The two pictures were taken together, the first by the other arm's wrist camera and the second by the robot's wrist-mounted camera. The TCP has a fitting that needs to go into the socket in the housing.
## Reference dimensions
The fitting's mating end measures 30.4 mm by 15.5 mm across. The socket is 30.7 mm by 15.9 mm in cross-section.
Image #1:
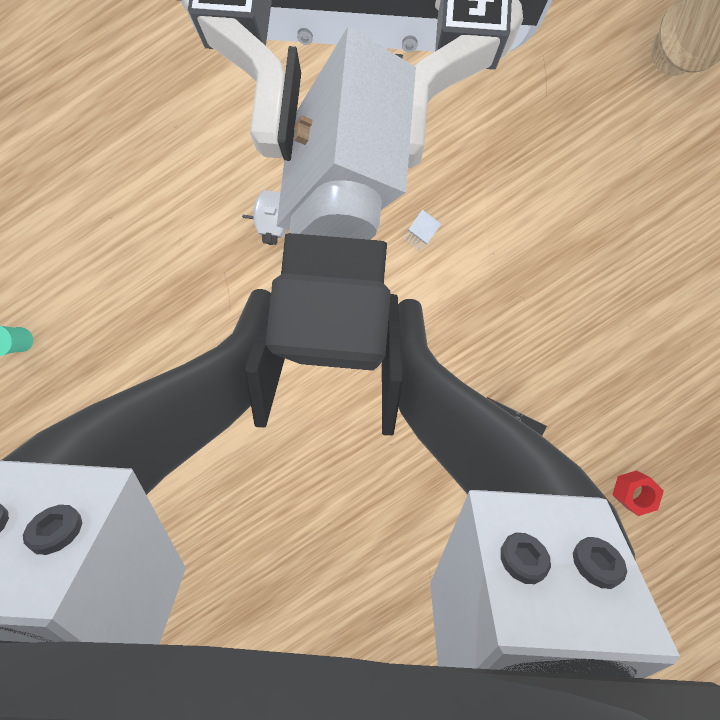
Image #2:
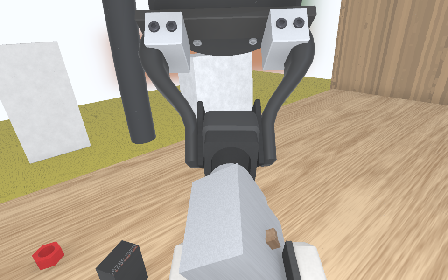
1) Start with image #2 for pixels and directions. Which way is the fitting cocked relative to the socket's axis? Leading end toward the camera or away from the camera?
toward
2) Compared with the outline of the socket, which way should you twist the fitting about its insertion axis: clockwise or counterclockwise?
Twist it clockwise.
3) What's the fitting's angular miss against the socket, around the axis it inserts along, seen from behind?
30 degrees counterclockwise
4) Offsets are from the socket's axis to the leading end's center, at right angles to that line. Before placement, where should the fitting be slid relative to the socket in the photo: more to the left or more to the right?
It should be slid more to the left.
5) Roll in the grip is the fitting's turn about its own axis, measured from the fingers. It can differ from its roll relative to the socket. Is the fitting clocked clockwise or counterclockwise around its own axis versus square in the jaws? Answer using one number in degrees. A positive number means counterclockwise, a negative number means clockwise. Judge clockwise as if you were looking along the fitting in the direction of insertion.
30
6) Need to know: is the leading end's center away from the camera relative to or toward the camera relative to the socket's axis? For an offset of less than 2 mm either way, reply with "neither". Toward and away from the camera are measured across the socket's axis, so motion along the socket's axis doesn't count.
neither
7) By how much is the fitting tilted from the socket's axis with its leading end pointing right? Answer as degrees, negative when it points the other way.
0
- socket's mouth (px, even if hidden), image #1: (340, 264)
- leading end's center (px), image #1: (330, 239)
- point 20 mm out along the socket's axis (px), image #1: (348, 184)
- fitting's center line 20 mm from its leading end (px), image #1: (338, 162)
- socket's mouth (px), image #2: (230, 177)
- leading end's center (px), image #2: (238, 189)
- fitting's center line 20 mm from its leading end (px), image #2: (241, 235)
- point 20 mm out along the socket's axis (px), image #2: (231, 217)
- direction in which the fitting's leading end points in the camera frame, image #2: [0.00, -0.59, 0.81]
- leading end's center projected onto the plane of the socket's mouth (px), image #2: (237, 178)
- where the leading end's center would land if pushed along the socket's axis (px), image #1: (328, 264)
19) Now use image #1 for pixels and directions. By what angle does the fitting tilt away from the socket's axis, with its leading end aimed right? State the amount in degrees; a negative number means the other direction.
0
